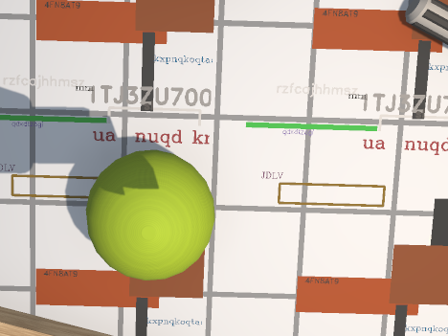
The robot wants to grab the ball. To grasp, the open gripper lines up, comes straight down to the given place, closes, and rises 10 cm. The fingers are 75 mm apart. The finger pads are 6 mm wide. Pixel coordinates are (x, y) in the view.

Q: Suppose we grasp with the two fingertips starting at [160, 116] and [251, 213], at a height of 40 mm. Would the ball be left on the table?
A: Yes.
